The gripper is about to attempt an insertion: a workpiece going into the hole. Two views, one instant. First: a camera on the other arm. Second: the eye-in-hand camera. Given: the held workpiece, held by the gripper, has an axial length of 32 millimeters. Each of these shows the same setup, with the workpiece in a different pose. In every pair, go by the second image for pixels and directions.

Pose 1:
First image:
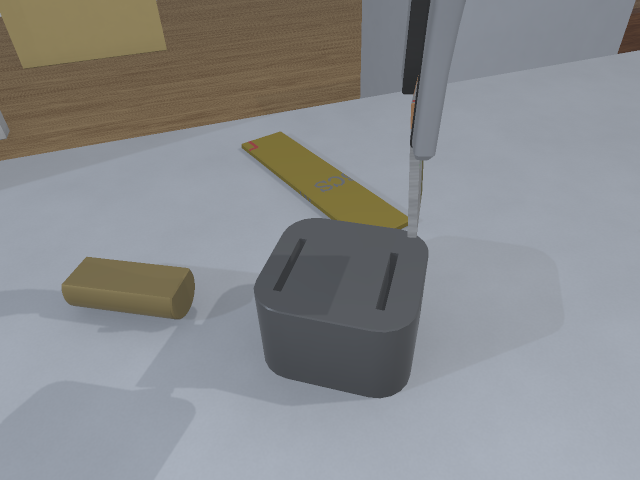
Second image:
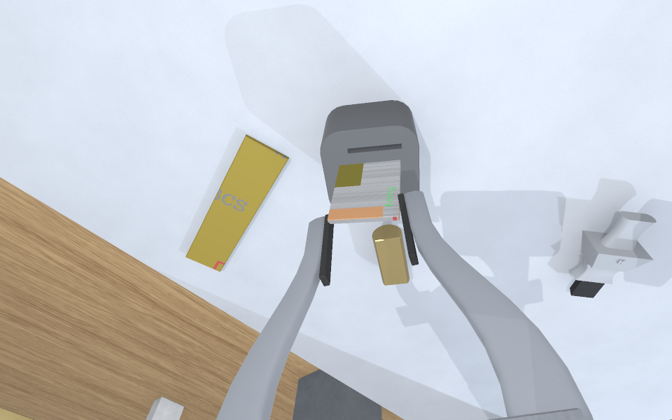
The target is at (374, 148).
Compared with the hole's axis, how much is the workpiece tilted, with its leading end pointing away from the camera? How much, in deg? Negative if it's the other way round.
-4
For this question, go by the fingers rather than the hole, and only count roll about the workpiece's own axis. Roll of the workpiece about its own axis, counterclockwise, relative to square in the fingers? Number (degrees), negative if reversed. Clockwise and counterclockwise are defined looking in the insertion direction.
-9
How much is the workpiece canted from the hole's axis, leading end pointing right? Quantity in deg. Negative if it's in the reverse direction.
4
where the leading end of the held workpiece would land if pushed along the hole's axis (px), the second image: (369, 137)
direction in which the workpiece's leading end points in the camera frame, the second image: [0.14, -0.67, 0.73]
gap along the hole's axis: 22.9 mm

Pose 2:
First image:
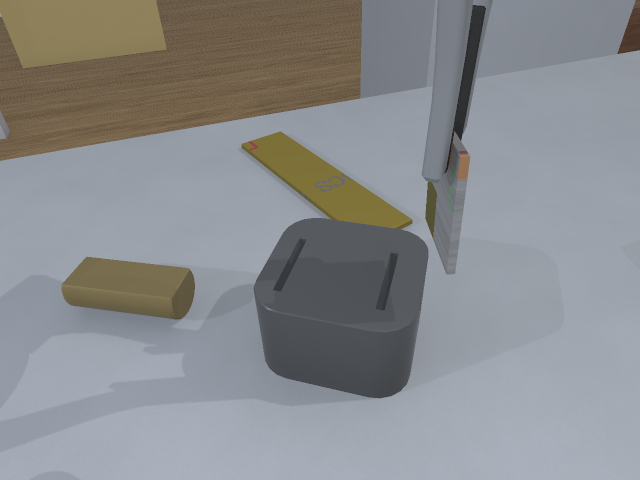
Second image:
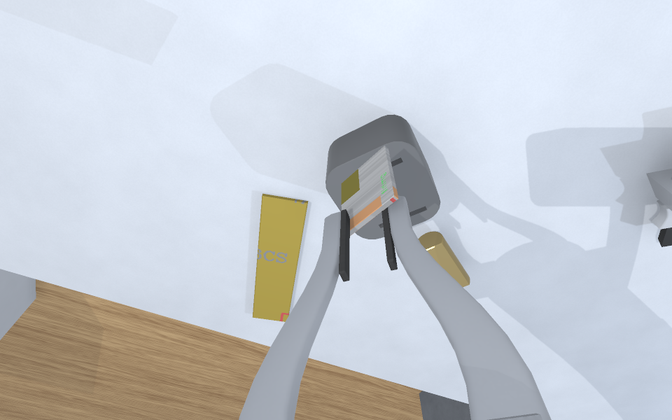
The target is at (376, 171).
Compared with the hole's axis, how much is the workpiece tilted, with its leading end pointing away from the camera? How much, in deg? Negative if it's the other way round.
-2
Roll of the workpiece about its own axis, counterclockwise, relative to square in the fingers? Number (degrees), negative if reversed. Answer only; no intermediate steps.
27
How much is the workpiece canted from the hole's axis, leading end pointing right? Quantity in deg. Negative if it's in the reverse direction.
-1
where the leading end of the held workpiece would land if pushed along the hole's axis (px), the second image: (362, 149)
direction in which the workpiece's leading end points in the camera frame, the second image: [0.01, -0.63, 0.78]
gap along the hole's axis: 14.8 mm

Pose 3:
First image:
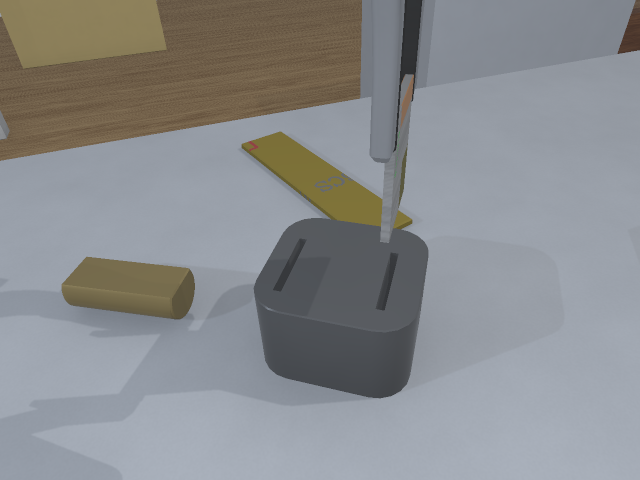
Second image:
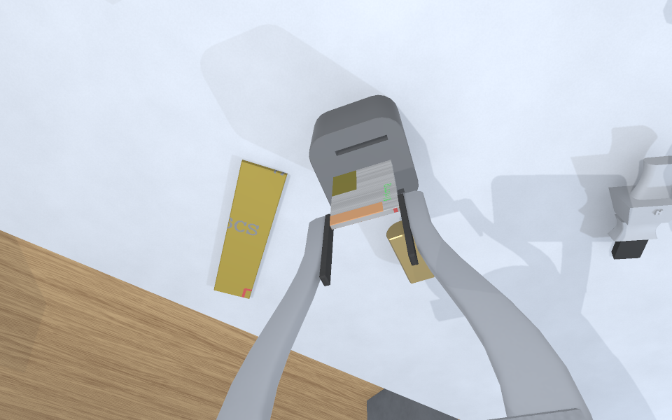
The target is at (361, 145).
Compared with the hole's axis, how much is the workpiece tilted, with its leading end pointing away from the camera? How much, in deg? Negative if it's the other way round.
0
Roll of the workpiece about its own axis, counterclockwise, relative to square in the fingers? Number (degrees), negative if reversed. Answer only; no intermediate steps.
0
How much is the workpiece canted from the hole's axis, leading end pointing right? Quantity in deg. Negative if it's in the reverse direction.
0
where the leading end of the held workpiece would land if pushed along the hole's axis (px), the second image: (361, 145)
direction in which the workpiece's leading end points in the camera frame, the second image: [0.03, -0.58, 0.81]
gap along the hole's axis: 22.7 mm

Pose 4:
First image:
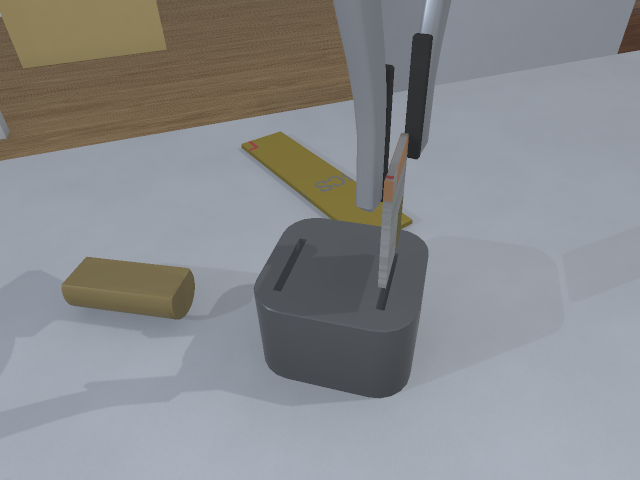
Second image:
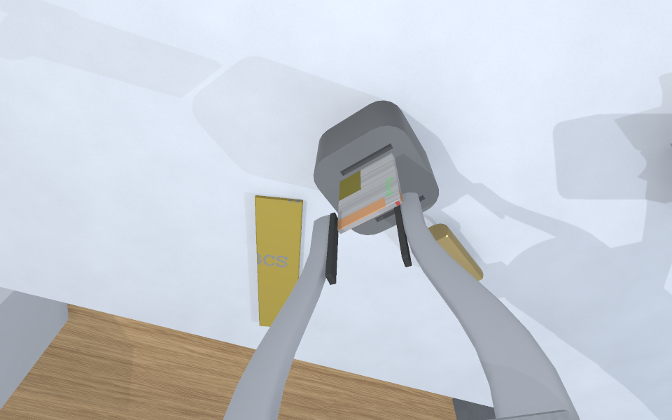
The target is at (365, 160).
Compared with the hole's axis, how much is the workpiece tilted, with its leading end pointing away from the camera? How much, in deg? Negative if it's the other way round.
0
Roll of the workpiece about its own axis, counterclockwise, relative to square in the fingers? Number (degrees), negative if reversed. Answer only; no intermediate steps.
13
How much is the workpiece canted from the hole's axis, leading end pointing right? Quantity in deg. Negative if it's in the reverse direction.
0
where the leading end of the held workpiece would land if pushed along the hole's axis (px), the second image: (365, 160)
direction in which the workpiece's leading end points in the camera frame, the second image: [0.04, -0.58, 0.81]
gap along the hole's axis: 7.8 mm
